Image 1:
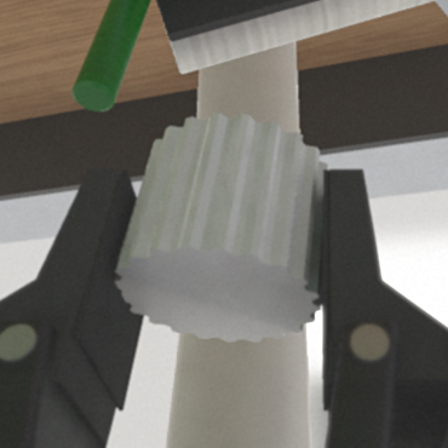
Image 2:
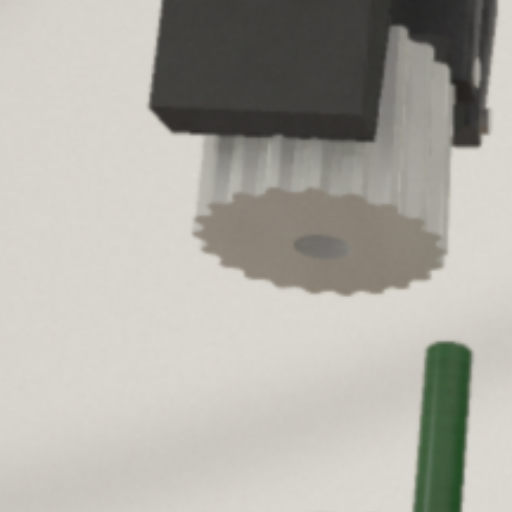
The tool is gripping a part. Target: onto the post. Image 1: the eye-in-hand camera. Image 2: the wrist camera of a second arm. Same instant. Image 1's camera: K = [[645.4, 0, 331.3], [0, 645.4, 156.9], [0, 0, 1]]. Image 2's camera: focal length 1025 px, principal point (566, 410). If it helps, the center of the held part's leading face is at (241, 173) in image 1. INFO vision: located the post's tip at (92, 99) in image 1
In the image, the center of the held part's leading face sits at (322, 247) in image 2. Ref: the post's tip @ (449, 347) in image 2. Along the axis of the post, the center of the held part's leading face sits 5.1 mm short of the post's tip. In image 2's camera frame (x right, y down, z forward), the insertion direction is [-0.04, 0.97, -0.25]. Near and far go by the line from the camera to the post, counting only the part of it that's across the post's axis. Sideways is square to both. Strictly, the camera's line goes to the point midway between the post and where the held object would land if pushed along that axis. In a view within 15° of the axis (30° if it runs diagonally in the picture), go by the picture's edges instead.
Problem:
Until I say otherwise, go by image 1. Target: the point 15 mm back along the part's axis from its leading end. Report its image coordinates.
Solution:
(227, 249)
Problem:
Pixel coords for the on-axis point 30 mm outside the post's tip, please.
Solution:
(31, 254)
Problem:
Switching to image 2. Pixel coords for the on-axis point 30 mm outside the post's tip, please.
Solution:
(463, 160)
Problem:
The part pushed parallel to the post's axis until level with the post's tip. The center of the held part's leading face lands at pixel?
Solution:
(318, 285)
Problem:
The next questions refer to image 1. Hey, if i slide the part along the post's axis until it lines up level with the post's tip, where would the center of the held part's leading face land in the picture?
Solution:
(244, 152)
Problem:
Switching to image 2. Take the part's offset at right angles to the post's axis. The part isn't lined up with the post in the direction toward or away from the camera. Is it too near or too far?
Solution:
Too near
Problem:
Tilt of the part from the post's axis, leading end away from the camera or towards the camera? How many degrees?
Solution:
2 deg towards
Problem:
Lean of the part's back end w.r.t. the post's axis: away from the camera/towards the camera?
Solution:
Away
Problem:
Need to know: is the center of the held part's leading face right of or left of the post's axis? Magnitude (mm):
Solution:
17.9 mm left
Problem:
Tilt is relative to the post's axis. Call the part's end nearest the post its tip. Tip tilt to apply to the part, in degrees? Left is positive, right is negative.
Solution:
+2°
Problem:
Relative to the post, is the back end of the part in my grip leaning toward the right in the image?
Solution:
No
